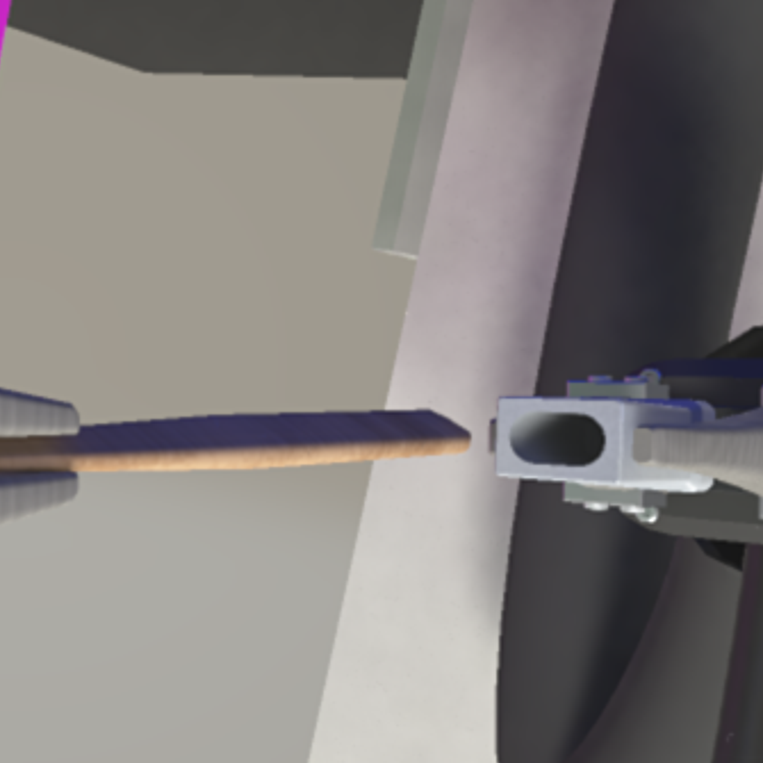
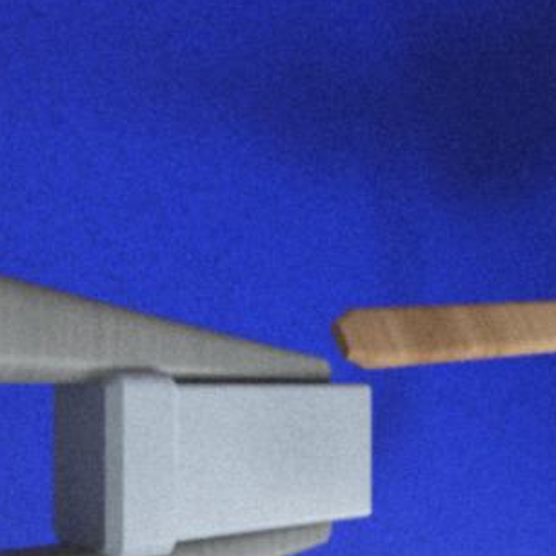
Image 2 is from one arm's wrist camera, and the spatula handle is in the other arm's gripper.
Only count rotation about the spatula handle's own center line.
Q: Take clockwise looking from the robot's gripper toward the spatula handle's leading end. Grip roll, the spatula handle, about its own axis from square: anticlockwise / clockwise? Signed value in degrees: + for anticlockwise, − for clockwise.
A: -29
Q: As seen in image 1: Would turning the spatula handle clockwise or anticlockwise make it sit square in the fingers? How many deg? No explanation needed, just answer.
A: anticlockwise, 29°
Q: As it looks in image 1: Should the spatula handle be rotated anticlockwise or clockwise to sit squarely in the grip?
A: anticlockwise
